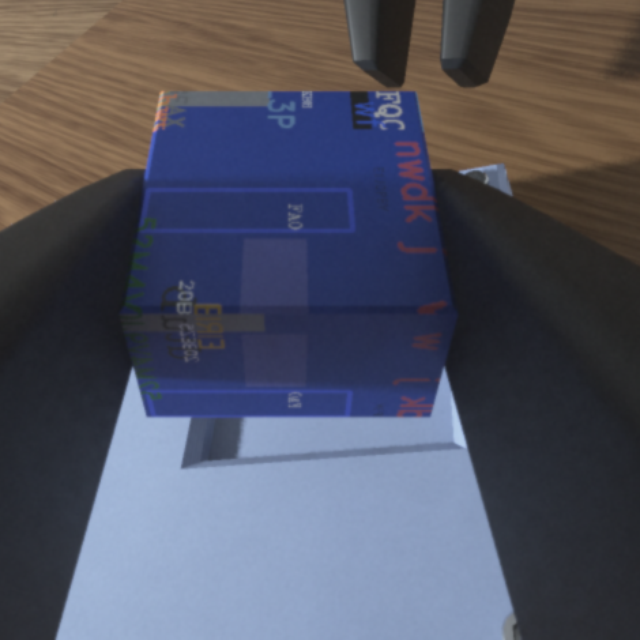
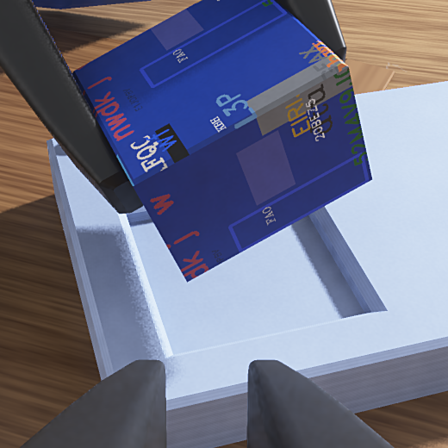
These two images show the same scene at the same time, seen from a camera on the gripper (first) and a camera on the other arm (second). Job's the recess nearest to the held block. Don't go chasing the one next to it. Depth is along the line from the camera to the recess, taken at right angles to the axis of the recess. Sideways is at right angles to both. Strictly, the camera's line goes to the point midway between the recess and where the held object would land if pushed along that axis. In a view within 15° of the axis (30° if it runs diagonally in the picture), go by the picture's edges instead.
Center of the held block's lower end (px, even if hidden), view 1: [288, 299]
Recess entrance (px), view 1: [324, 328]
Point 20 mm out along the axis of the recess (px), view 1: [281, 254]
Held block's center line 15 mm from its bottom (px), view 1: [288, 235]
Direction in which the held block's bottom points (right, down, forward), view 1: [0.00, 0.73, 0.68]
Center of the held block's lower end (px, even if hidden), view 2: [239, 175]
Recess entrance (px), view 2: [242, 253]
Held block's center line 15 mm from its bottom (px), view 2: [214, 115]
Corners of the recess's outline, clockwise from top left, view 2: [125, 207], [298, 178], [373, 305], [173, 347]
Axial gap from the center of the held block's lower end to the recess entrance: 16 mm
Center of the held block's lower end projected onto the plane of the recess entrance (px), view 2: [234, 236]
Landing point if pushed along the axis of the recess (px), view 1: [323, 357]
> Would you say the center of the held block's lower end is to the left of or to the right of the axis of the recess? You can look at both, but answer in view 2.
Left
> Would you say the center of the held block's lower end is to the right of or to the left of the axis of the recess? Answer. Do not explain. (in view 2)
Left
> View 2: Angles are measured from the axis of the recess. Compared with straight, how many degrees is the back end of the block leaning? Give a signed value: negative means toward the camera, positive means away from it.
-7°
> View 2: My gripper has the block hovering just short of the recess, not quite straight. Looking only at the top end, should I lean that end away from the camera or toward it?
Away from the camera.
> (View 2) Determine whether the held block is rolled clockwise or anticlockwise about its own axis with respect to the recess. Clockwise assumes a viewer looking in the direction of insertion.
Anticlockwise
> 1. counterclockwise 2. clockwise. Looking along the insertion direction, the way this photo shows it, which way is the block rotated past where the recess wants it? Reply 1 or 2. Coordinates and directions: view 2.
1
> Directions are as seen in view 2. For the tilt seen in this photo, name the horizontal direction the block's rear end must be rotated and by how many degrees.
Right, 20°
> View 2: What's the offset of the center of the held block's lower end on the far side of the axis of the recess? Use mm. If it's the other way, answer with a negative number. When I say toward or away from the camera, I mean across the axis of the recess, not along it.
5
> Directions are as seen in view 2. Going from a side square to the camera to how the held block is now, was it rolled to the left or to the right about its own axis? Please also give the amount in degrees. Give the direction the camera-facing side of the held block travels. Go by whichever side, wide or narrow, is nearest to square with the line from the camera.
Right, 9°
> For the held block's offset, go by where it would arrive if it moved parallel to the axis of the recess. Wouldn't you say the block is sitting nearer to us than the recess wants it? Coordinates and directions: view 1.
Yes
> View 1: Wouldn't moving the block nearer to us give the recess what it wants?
No
